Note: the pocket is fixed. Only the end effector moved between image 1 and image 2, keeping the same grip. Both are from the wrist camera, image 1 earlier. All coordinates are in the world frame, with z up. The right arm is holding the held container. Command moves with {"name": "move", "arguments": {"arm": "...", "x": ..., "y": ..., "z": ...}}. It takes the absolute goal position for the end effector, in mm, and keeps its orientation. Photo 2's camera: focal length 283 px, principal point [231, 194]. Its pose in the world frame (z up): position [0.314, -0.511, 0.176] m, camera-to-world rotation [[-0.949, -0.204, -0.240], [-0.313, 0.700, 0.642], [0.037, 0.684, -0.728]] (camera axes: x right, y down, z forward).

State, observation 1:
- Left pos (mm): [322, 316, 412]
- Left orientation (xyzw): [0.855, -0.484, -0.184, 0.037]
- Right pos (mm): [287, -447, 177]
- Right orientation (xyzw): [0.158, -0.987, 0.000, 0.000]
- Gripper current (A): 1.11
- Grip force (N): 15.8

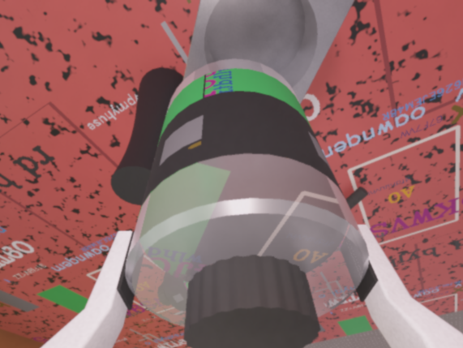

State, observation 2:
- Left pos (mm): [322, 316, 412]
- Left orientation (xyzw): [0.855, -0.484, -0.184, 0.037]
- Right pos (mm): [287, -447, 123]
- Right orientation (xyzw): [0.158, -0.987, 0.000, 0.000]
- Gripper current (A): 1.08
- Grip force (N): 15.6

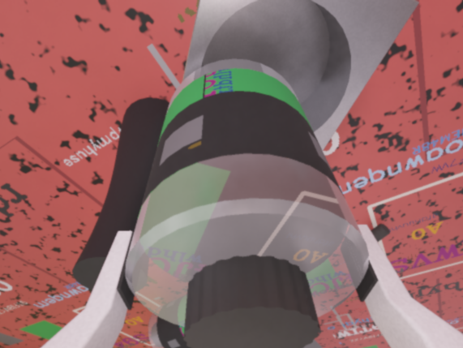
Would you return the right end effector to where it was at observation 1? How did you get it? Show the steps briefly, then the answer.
Now at [287, -447, 123]
Move by [0, 0, 54]
x: 287 + 0 = 287
y: -447 + 0 = -447
z: 123 + 54 = 177
Answer: {"name": "move", "arguments": {"arm": "right", "x": 287, "y": -447, "z": 177}}
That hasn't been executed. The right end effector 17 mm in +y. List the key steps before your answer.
Now at [287, -447, 123]
Move by [0, 17, 0]
x: 287 + 0 = 287
y: -447 + 17 = -430
z: 123 + 0 = 123
Answer: {"name": "move", "arguments": {"arm": "right", "x": 287, "y": -430, "z": 123}}
